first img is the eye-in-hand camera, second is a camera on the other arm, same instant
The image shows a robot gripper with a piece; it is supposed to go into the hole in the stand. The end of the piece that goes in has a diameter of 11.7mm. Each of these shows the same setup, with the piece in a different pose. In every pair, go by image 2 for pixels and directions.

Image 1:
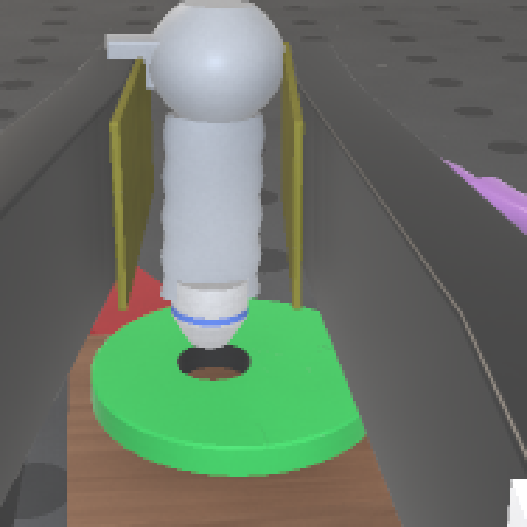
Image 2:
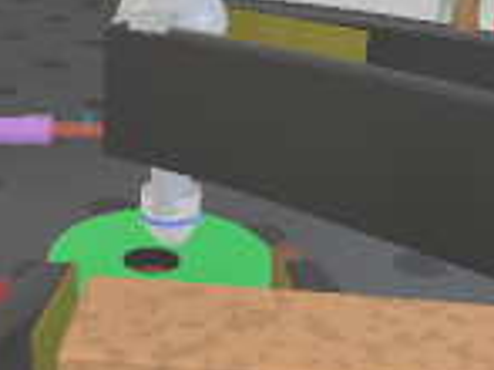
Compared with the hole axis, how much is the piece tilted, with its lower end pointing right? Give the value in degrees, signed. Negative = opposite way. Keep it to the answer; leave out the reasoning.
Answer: 2
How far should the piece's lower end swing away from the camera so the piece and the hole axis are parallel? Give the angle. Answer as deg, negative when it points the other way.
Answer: 2
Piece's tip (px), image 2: (170, 238)
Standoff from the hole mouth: 6.2 mm

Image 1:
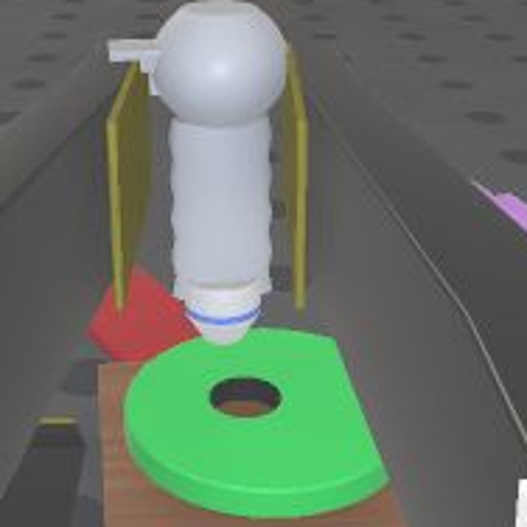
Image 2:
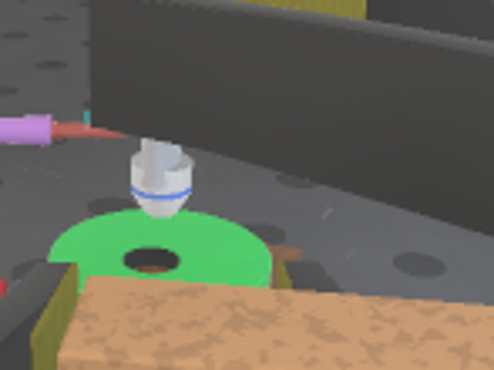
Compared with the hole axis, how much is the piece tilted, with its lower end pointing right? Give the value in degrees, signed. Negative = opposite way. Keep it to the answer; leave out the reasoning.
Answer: 1
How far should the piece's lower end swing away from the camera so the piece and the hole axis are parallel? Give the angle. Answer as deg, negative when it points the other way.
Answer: -1
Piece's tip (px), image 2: (160, 210)
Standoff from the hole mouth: 13.2 mm

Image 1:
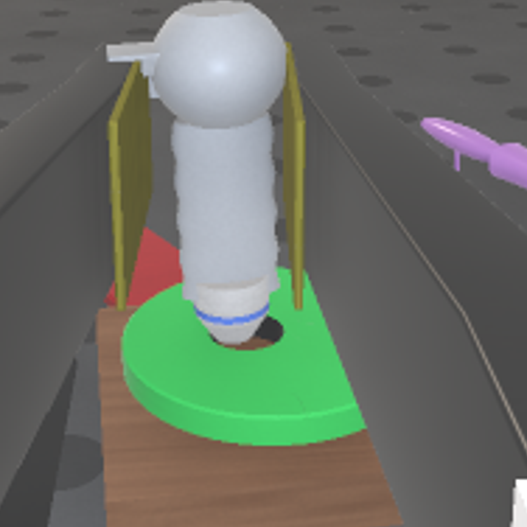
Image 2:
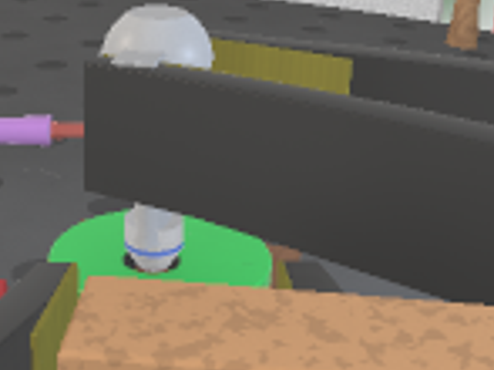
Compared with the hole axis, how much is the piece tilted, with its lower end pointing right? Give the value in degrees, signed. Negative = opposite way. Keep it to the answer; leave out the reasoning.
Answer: 0
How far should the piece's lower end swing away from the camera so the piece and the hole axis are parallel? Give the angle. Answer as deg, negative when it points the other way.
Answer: -2
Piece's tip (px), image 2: (153, 264)
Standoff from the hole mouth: 0.3 mm
